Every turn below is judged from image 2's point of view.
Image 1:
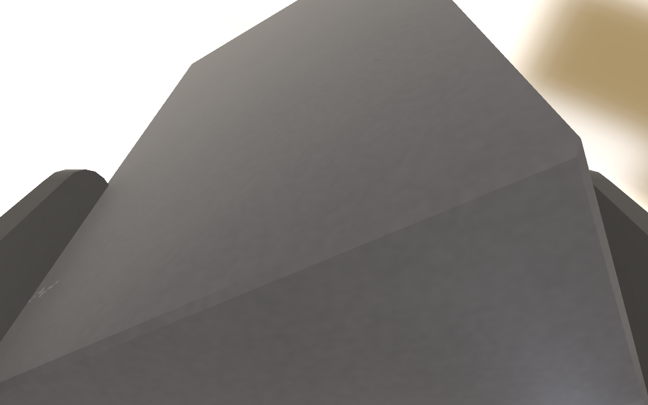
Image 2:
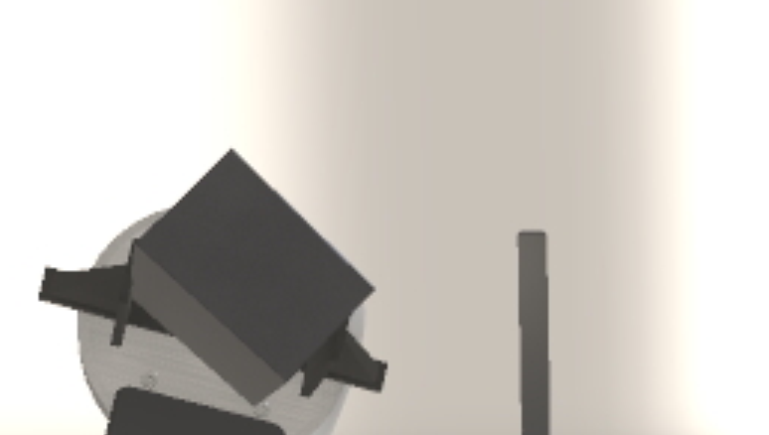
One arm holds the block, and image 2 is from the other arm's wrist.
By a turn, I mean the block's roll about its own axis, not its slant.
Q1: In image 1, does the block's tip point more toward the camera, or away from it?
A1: Away

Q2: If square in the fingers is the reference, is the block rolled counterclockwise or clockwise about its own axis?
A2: Clockwise

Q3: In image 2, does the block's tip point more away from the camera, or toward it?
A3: Toward

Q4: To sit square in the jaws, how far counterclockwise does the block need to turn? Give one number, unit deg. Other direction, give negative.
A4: 29
